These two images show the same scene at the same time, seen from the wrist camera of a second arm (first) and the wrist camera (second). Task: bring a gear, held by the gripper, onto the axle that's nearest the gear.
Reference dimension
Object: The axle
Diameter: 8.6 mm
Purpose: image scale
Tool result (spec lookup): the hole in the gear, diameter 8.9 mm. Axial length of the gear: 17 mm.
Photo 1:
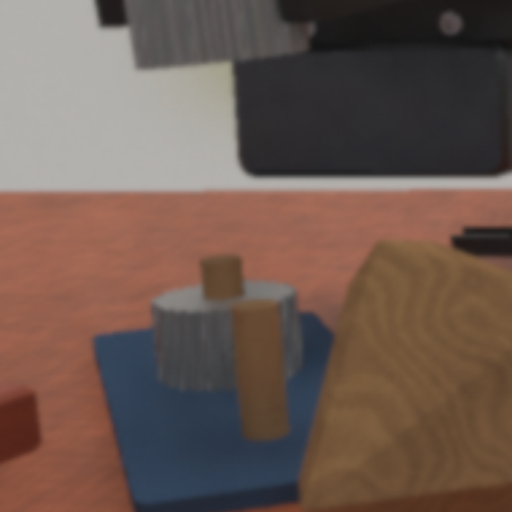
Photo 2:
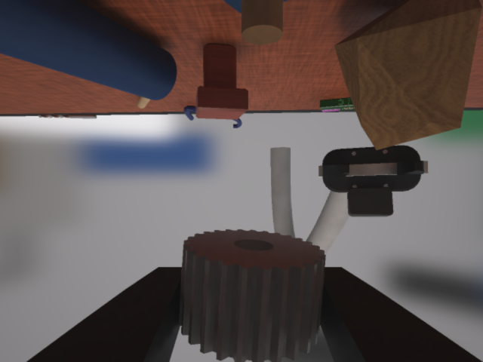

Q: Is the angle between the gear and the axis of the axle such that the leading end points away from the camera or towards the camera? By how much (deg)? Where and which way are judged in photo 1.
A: 2° towards
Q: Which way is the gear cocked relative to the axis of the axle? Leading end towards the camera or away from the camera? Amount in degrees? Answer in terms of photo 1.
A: 2° towards
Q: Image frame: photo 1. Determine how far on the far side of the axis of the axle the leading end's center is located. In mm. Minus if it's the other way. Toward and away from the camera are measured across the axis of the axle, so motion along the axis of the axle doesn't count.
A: +0.4
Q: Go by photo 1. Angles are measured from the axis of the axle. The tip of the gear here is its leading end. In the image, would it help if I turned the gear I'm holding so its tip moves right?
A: No
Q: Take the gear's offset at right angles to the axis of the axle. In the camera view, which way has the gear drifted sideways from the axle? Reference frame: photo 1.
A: To the left
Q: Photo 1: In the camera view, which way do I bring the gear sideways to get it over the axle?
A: To the right
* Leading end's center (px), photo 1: [223, 59]
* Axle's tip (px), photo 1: [254, 304]
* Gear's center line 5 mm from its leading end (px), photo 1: [219, 30]
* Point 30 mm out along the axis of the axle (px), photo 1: [239, 139]
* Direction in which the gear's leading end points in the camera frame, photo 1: [0.11, 0.97, 0.20]
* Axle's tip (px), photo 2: [262, 35]
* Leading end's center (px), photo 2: [253, 244]
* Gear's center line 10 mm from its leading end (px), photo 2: [250, 289]
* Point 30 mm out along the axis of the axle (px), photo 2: [261, 179]
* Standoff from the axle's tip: 44.1 mm
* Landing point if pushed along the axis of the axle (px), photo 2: [254, 36]
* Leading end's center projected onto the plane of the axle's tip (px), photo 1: [245, 304]
